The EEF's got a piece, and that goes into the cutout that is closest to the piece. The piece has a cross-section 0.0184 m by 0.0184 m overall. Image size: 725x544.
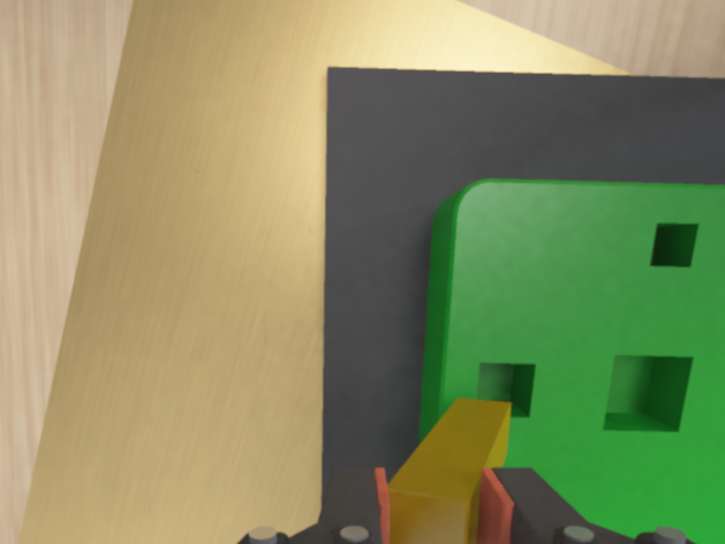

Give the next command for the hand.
Tilt the piece's back end 21° right, pivoting on its tip. Shift the piece 11.1 mm right and 9.0 mm toward the top of the picture. Then guide it straight in.
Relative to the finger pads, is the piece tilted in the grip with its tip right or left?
right
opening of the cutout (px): (505, 390)
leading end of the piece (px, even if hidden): (482, 424)
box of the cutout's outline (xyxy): [474, 362, 536, 418]
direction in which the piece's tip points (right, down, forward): [0.36, -0.26, 0.90]
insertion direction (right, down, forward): [0.00, -0.27, 0.96]
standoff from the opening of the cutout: 14.2 mm
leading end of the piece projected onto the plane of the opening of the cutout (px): (474, 413)
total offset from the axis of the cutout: 14.3 mm
